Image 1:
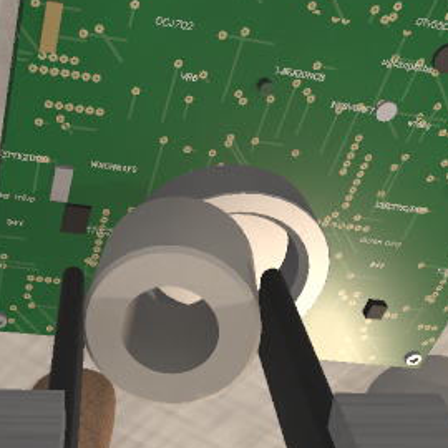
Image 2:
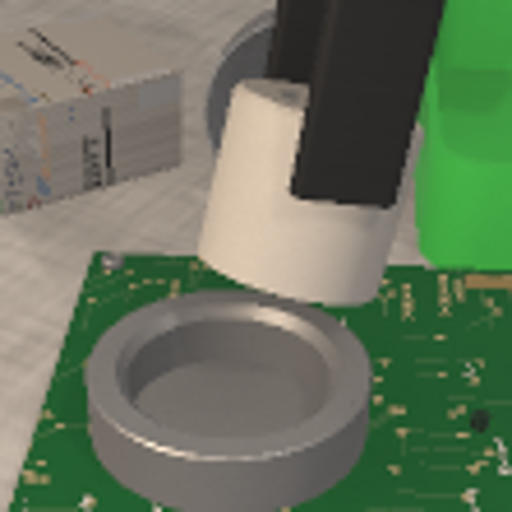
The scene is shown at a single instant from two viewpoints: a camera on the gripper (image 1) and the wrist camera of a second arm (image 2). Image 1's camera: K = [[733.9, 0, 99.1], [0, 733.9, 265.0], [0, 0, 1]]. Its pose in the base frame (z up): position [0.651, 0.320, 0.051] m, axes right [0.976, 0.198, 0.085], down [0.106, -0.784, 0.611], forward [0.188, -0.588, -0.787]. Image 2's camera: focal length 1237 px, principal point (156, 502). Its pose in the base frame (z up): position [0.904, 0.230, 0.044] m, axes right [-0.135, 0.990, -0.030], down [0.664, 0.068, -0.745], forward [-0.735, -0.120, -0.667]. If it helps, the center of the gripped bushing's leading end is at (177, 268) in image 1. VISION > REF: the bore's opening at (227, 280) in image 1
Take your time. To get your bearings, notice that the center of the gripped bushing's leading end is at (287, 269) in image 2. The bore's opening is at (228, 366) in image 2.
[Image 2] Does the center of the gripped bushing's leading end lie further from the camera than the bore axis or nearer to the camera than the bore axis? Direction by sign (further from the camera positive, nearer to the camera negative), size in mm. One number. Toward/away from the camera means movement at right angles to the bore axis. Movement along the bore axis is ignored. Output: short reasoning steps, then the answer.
Image 2: leading end at (287, 269), bore at (228, 366)
Image 1: leading end at (177, 268), bore at (227, 280)
Let g be the gap along the axis, d the offset away from image 2's camera, and s the offset to the right in image 2
s ≈ 10.5 mm
In image 2 it looks 18.0 mm out along the axis: 0.81 g + 0.58 d - 0.02 s = 18.0
In image 1 it looks -9.9 mm across the axis (right is positive): -0.87 d + 0.48 s = -9.9
Solving: g = 10.2 mm, d = 17.2 mm
Answer: 17.2
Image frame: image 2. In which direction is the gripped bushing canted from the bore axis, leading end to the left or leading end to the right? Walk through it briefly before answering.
Leading end at (287, 269)
10 mm back along its center line: (301, 218)
If it were straight, that would be at (289, 222)
The difference has a component of 11.6 px to the right
At about 5.46 px/mm, that's 11.6 / 5.46 = 2.1 mm
Its back end leans asin(2.1 / 10) = 12° that way, so its leading end points to the left
Answer: left
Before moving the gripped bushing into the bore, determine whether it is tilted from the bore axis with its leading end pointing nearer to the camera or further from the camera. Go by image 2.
nearer
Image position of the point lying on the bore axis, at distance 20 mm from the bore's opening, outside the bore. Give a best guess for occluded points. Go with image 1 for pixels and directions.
(246, 334)
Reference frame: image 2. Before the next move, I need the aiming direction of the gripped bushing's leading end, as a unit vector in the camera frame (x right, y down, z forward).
[-0.20, 0.87, 0.45]
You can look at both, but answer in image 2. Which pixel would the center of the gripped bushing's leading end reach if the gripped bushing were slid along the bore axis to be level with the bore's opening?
(285, 315)
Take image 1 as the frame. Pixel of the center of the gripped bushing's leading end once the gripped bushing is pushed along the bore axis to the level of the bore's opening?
(170, 242)
